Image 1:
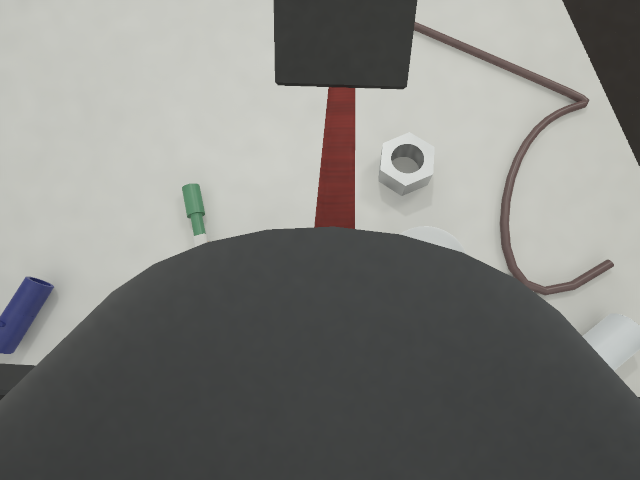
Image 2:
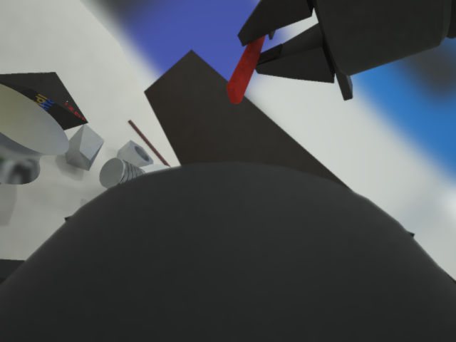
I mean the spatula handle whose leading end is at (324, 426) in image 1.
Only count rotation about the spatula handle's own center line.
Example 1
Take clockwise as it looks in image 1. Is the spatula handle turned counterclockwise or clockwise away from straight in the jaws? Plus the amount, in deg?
counterclockwise, 13°
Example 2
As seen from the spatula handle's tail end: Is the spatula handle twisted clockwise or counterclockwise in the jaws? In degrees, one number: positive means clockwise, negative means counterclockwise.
-13
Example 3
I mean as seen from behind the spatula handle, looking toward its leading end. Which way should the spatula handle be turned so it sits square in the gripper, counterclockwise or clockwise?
clockwise
